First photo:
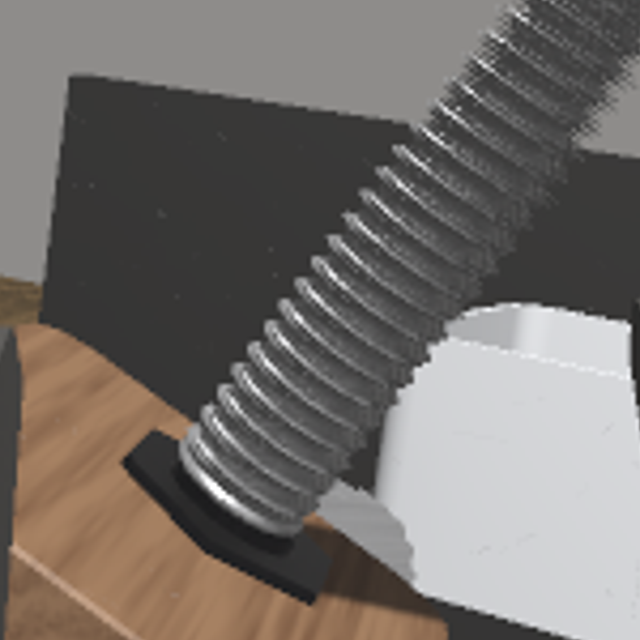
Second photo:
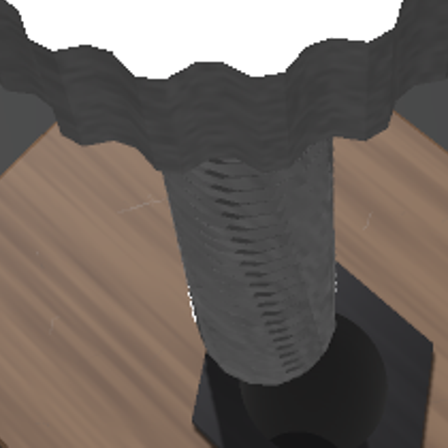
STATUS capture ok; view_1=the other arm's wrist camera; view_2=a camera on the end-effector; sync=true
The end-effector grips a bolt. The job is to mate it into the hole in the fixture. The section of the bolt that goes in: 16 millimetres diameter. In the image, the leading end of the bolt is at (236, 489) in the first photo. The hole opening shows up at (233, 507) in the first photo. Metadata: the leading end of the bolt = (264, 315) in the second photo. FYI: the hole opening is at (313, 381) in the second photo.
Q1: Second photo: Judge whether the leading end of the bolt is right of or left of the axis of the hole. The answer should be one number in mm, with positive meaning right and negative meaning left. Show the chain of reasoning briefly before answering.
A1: Tip at (264, 315), hole at (313, 381)
Gap along the axis ≈ 4.1 mm
Pushed straight in, it lands at (264, 326)
Its miss has a component of 51.6 px left
Scale that way ≈ 8.9 px/mm
Offset = 51.6 / 8.9 = 5.8 mm
So: -5.8
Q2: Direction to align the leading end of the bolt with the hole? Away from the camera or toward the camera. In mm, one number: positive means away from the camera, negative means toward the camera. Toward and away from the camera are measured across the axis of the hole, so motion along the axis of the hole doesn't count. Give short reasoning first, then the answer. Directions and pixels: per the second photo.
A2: The second photo: tip at (264, 315), hole at (313, 381)
The first photo: tip at (236, 489), hole at (233, 507)
Let g be the gap along the axis, d the offset away from the second photo's camera, and s the offset to the right in the second photo
s ≈ -5.8 mm
In the second photo it looks 6.0 mm out along the axis: 0.26 g + 0.96 d + 0.06 s = 6.0
In the first photo it looks 1.7 mm out along the axis: 0.96 g - 0.17 d + 0.22 s = 1.7
Solving: g = 4.1 mm, d = 5.5 mm
So: -5.5
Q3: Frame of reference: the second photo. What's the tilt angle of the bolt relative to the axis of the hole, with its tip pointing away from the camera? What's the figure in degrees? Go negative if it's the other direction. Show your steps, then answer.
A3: If it were straight, the bolt would be seen about 17° from end-on
It's seen about 18° from end-on
Its rear end leans 18 - 17 = 1° away from the camera, so its tip points toward the camera
So: -1
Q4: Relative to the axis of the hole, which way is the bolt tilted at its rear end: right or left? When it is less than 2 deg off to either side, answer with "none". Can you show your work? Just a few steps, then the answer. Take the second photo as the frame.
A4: Tip at (264, 315)
50 mm back along its center line: (242, 126)
If it were straight, that would be at (266, 140)
The difference has a component of 25.1 px left
At about 11.6 px/mm, that's 25.1 / 11.6 = 2.2 mm
Its rear end leans asin(2.2 / 50) = 3° that way, so its tip points right
So: left
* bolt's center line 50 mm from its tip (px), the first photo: (528, 98)
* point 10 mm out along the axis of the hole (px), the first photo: (285, 435)
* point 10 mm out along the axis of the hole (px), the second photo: (316, 356)
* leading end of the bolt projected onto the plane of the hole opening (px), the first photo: (214, 520)
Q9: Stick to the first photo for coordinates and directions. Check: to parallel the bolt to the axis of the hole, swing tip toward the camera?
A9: yes
